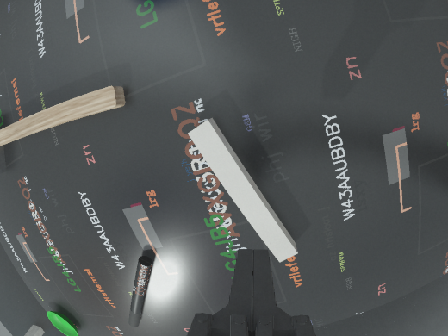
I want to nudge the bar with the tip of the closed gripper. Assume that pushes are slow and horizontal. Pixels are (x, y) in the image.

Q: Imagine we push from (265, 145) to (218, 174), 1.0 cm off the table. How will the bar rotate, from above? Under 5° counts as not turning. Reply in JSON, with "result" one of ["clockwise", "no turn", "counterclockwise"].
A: {"result": "counterclockwise"}

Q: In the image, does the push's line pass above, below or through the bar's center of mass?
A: Above it

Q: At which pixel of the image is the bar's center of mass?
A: (247, 195)
